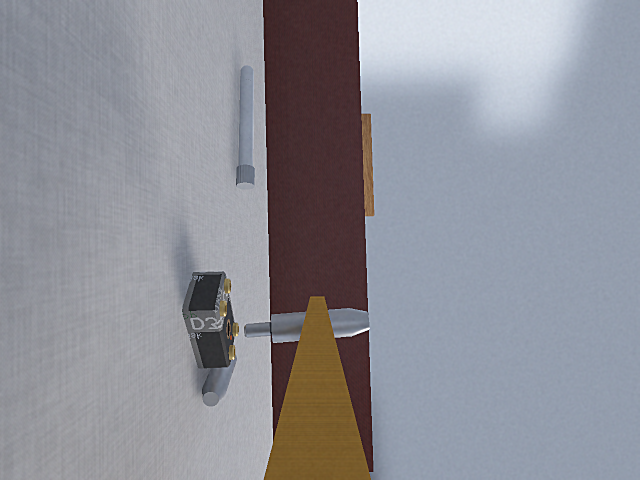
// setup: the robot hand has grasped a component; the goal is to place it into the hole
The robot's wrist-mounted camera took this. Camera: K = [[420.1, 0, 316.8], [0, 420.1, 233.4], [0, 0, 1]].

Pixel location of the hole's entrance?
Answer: x=228, y=329

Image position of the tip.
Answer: x=244, y=331

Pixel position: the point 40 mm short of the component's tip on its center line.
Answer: x=344, y=322

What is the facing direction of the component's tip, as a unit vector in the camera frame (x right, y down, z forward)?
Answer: [-1.00, 0.07, -0.06]

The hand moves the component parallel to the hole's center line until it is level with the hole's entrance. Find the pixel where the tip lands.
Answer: x=217, y=331

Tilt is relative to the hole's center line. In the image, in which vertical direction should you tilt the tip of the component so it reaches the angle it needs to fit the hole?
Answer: Up

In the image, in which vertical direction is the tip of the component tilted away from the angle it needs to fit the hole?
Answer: Down

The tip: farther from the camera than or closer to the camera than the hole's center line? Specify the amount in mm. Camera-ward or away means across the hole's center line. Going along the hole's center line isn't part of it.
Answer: Unclear from this view: probably between 27.0 mm closer and 17.0 mm closer. I'd look again from closer, or from another side.
